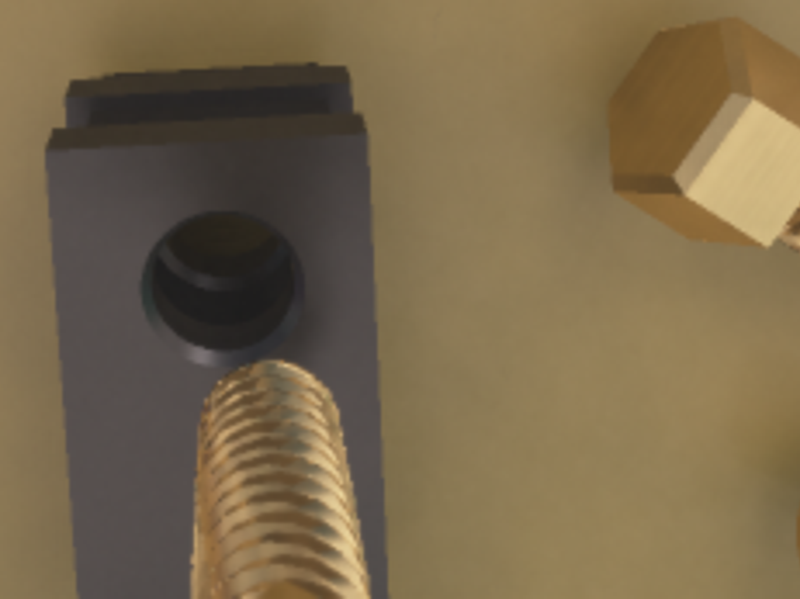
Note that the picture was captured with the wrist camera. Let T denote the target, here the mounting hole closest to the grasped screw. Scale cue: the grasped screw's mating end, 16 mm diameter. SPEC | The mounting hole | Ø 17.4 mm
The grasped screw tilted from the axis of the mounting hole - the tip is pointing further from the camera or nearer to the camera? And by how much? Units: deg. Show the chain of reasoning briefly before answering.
Tip at (268, 425)
20 mm back along its center line: (278, 563)
If it were straight, that would be at (278, 582)
The difference has a component of 18.0 px nearer to the camera
At about 10.02 px/mm, that's 18.0 / 10.02 = 1.8 mm
Its tail end leans asin(1.8 / 20) = 5° that way, so its tip points further from the camera
Answer: Further, 5°
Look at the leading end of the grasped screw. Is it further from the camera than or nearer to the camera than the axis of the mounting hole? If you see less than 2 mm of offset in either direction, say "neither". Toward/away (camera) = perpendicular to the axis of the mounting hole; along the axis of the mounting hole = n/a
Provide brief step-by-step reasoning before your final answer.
Tip at (268, 425), mounting hole at (223, 289)
Gap along the axis ≈ 9.1 mm
Pushed straight in, it lands at (265, 371)
Its miss has a component of 83.6 px further from the camera
Scale that way ≈ 7.89 px/mm
Offset = 83.6 / 7.89 = 10.6 mm
Answer: Further
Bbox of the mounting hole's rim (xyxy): [150, 220, 295, 357]
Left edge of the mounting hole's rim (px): (150, 291)
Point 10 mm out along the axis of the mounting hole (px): (223, 343)
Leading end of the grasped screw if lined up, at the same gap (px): (223, 337)
